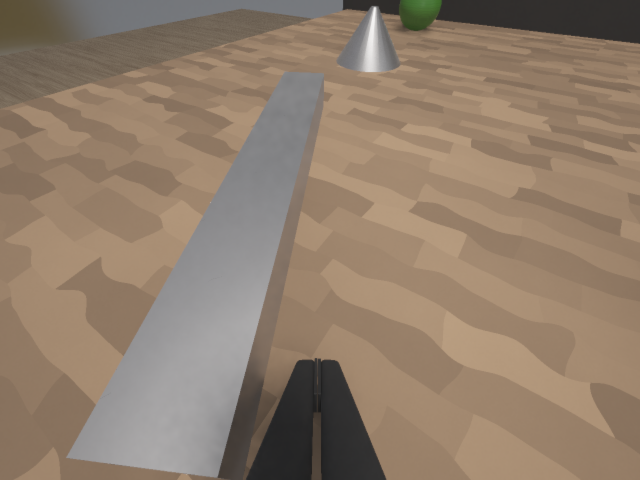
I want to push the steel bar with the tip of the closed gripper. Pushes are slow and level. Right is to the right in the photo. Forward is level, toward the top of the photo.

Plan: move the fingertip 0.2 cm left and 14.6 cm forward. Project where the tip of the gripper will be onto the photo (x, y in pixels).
[315, 150]

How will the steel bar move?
It slides along with almost no turn.
